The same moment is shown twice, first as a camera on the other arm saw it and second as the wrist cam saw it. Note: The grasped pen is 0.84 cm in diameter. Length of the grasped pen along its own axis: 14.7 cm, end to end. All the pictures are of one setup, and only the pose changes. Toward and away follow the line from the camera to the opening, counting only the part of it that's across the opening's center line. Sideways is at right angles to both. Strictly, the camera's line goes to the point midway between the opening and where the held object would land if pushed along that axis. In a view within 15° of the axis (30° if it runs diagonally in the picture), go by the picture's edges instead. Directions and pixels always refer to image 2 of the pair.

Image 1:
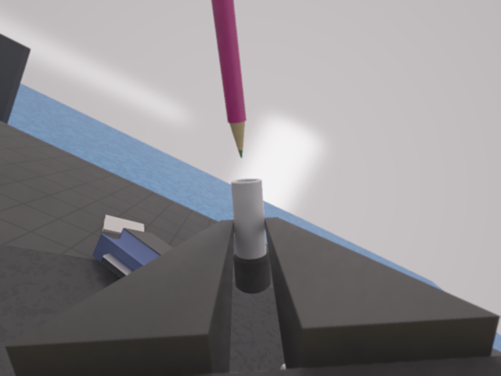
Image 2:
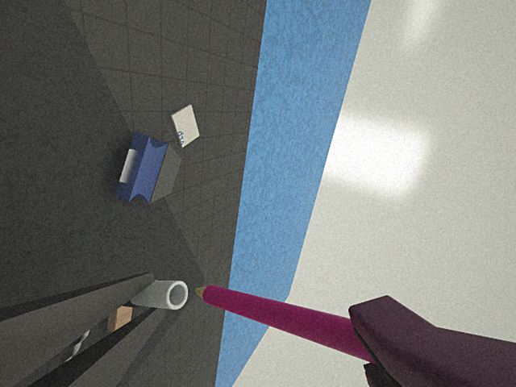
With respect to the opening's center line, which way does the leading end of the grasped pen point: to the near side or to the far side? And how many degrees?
13 degrees to the far side
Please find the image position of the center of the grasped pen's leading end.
(193, 289)
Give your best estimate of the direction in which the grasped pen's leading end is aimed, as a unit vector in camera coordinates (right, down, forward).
[-0.67, 0.15, 0.72]

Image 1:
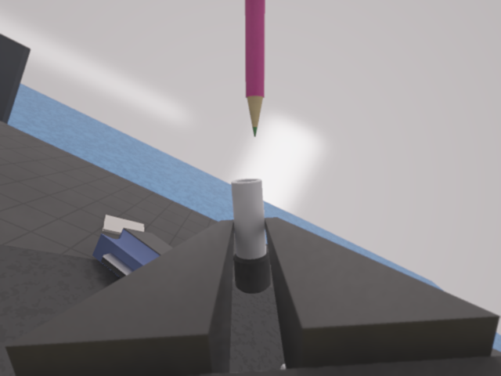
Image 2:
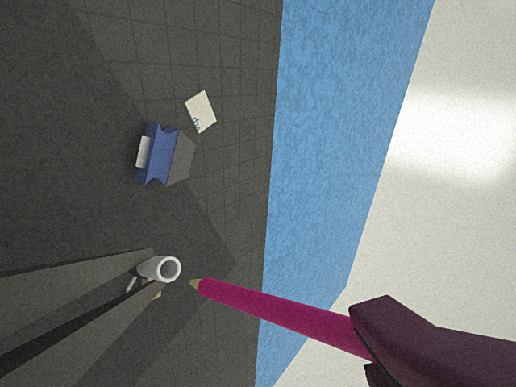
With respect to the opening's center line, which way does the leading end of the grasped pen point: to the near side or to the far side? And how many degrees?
2 degrees to the near side
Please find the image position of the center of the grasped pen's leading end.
(188, 280)
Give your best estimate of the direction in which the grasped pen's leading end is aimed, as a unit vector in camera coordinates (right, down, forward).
[-0.70, 0.10, 0.71]

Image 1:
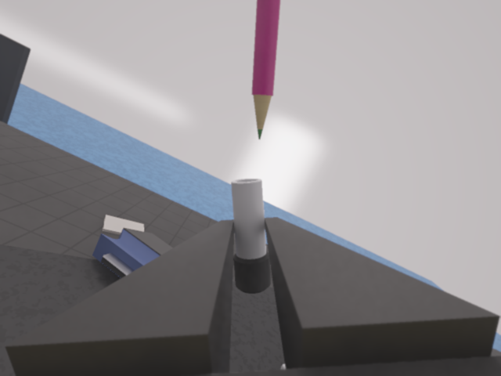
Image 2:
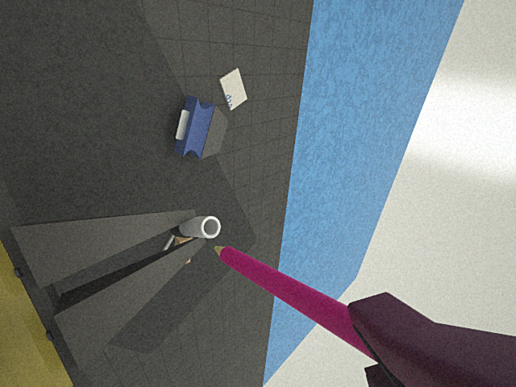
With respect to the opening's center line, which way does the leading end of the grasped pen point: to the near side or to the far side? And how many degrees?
4 degrees to the far side
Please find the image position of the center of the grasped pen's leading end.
(213, 246)
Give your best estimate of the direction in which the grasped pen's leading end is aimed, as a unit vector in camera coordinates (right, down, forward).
[-0.58, -0.06, 0.81]

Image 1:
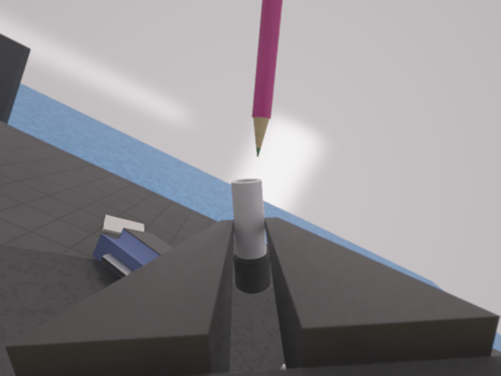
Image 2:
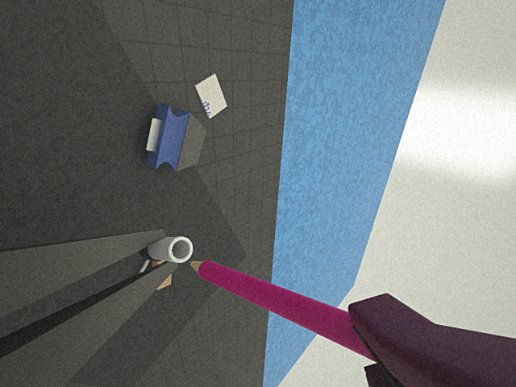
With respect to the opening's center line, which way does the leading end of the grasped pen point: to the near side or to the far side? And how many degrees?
4 degrees to the near side
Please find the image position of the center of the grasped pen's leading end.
(188, 262)
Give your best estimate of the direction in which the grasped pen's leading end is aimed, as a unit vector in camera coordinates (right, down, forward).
[-0.70, 0.00, 0.72]

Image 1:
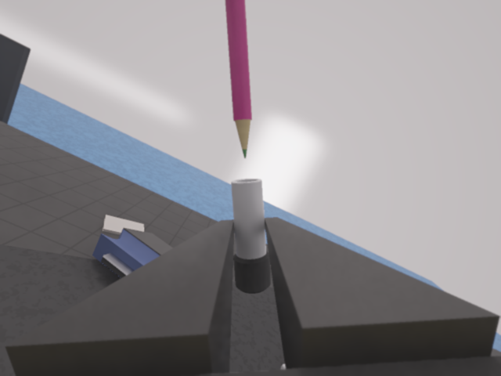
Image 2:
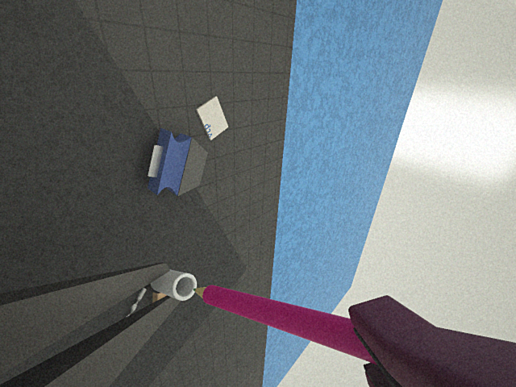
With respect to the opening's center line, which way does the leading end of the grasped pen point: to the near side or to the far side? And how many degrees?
0 degrees
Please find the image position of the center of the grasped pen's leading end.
(193, 289)
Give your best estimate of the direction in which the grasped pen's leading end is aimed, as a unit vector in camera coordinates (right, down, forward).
[-0.67, 0.15, 0.72]
